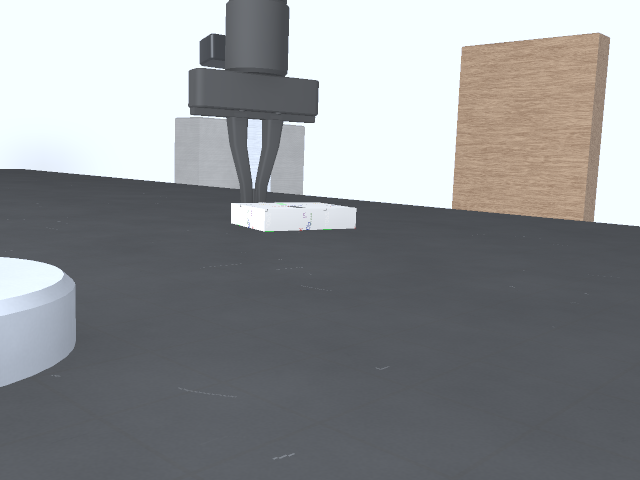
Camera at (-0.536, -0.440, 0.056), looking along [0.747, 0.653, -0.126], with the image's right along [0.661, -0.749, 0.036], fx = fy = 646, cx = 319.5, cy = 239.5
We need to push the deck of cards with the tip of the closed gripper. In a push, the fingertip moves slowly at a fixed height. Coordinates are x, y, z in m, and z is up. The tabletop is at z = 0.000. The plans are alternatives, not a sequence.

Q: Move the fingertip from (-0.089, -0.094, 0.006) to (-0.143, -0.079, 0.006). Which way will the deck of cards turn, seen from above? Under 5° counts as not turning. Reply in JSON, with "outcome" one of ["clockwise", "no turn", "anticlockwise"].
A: {"outcome": "no turn"}

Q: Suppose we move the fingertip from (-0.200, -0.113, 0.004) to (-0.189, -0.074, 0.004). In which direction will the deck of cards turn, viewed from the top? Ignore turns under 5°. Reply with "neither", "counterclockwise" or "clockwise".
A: clockwise

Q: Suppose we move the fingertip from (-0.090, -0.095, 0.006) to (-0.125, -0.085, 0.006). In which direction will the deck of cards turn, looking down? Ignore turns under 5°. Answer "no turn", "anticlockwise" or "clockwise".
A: no turn

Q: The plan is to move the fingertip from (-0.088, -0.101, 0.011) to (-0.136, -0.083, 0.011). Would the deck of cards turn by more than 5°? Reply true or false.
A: false

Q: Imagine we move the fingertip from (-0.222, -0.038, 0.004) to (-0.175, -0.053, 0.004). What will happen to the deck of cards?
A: It slides, and turns clockwise by about 10° (seen from above).

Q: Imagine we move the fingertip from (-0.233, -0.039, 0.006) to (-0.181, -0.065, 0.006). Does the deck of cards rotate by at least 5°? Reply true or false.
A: false
